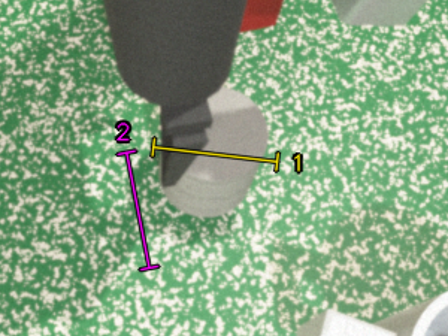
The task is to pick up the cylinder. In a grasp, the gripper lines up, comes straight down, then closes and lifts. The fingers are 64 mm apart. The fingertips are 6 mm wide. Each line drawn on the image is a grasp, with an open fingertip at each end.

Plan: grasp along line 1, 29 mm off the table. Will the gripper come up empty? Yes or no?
No
